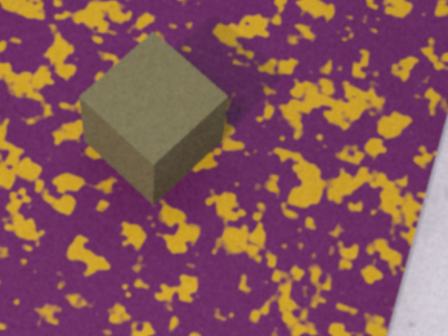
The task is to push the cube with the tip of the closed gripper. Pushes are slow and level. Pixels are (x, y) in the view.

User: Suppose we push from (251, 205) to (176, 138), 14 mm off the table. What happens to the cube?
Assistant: It slides along with almost no turn.
